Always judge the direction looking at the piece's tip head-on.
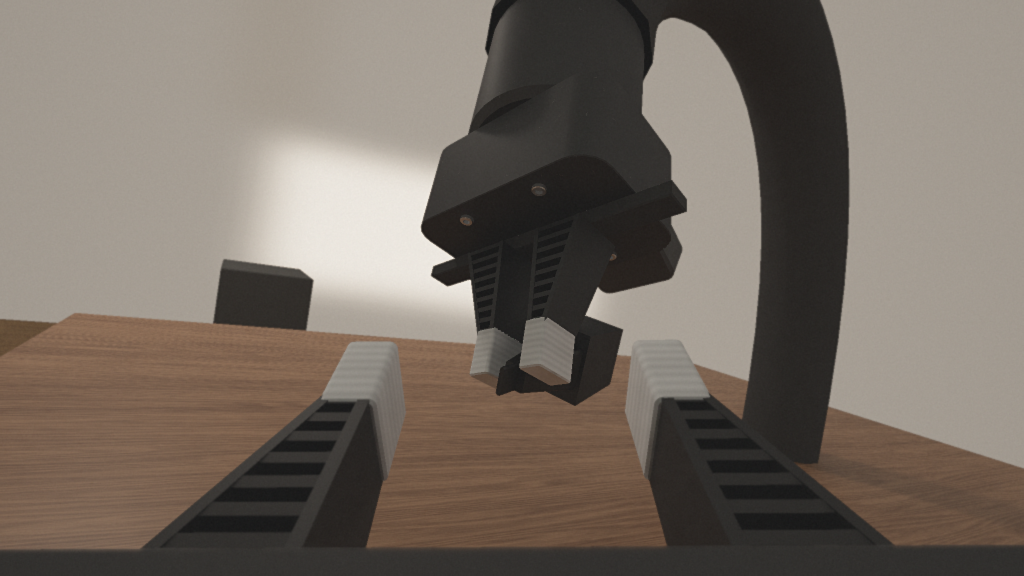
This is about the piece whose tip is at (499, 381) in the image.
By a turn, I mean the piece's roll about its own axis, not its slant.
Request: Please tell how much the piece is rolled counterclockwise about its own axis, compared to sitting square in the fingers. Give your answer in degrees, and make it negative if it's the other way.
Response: -29
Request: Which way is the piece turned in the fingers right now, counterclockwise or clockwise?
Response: Clockwise
